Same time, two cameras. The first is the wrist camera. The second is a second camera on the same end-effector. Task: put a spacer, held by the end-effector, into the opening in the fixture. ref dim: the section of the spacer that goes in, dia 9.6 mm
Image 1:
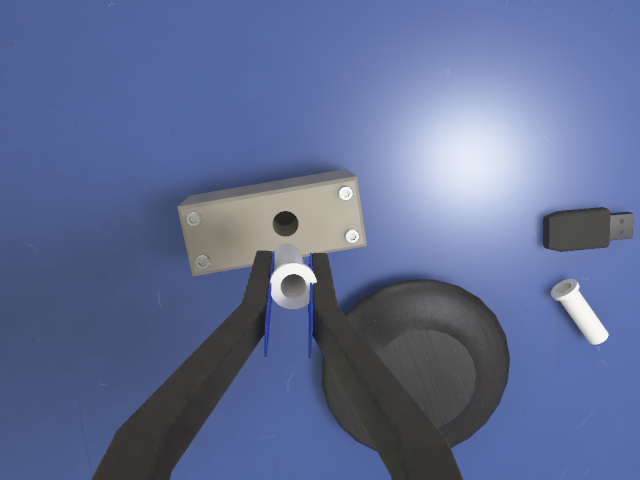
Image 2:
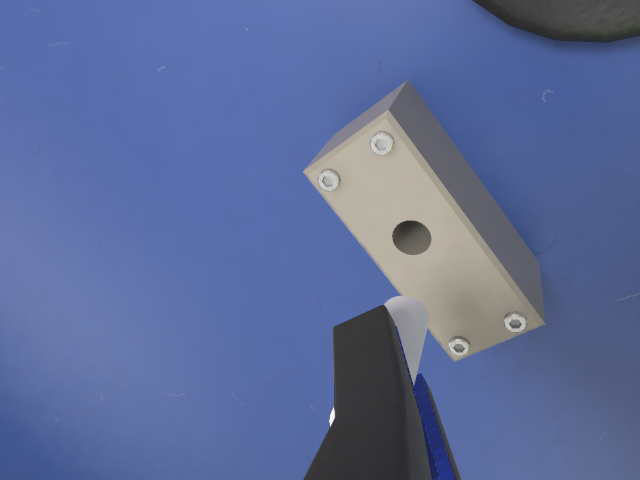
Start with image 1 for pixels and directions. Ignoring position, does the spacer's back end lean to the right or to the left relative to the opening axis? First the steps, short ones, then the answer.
Leading end at (286, 257)
30 mm back along its center line: (292, 284)
If it were straight, that would be at (288, 284)
The difference has a component of 4.6 px to the right
At about 3.66 px/mm, that's 4.6 / 3.66 = 1.3 mm
Its back end leans asin(1.3 / 30) = 2° that way, so its leading end points to the left
=> Right
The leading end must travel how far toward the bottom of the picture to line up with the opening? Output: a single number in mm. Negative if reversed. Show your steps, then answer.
Leading end at (286, 257), opening at (285, 223)
Gap along the axis ≈ 37.3 mm
Pushed straight in, it lands at (285, 234)
Its miss has a component of 10.7 px toward the bottom of the picture
Scale that way ≈ 2.52 px/mm
Offset = 10.7 / 2.52 = 4.2 mm
=> -4.2
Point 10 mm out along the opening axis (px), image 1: (285, 228)
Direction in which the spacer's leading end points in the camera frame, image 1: [-0.11, -0.21, 0.97]
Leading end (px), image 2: (405, 316)
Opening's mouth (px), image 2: (411, 237)
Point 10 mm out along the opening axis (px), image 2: (405, 256)
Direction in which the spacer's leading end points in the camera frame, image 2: [0.29, -0.42, 0.86]
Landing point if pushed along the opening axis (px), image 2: (426, 232)
